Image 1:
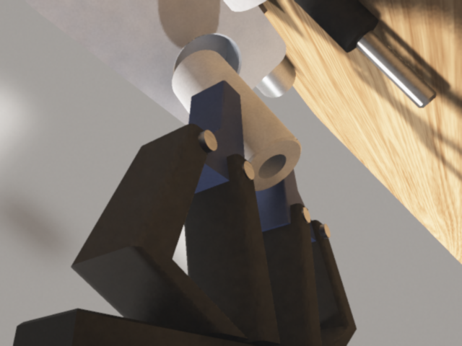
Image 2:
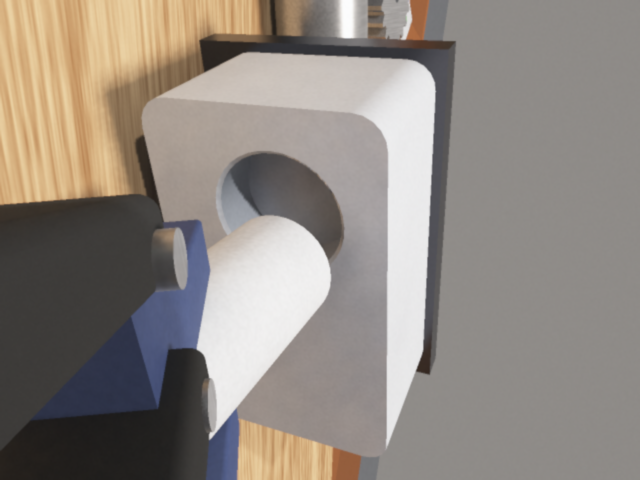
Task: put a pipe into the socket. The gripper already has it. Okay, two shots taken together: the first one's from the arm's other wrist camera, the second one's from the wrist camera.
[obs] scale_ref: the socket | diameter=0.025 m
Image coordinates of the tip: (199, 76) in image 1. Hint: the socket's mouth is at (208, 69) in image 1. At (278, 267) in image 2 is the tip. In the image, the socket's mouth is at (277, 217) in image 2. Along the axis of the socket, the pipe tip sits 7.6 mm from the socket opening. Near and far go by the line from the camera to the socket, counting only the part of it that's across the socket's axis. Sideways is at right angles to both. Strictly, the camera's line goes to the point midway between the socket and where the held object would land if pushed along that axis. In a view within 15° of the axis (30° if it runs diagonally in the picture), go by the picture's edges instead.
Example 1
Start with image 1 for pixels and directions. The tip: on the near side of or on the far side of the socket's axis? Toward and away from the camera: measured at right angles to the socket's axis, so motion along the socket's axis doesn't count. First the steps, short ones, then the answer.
Image 1: tip at (199, 76), socket at (208, 69)
Image 2: tip at (278, 267), socket at (277, 217)
Let g be the gap along the axis, d the offset away from image 1's camera, and s the offset to the right in image 1
s ≈ -4.0 mm
In image 1 it looks 0.1 mm out along the axis: 0.58 g + 0.81 d + 0.02 s = 0.1
In image 2 it looks 6.5 mm out along the axis: 0.64 g - 0.63 d + 0.44 s = 6.5
Solving: g = 7.7 mm, d = -5.3 mm
Final answer: Near side
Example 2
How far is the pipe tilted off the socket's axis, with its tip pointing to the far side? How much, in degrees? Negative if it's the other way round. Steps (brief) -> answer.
If it were straight, the pipe would be seen about 36° from end-on
It's seen about 43° from end-on
Its back end leans 43 - 36 = 7° to the far side, so its tip points to the near side
Final answer: -7
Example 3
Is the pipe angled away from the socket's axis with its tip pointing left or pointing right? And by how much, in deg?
1° left
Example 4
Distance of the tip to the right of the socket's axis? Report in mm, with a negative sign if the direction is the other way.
-4.0
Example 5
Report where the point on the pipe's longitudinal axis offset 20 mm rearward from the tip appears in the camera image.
(228, 112)
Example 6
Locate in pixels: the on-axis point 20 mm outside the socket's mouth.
(231, 97)
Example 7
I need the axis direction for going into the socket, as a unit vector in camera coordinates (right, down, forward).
[-0.41, -0.63, 0.66]
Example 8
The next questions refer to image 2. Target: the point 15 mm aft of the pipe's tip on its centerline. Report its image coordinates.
(235, 307)
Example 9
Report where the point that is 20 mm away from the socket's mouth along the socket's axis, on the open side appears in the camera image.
(222, 276)
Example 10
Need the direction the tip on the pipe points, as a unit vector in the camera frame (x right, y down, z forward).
[0.39, -0.38, 0.84]
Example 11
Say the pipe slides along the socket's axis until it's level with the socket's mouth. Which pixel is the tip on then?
(296, 246)
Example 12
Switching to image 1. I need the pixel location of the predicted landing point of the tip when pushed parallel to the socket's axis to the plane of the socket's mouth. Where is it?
(191, 66)
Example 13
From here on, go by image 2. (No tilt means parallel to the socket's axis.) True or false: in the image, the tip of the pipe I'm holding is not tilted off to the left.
True
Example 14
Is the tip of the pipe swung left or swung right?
It's swung right.
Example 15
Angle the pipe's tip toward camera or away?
toward
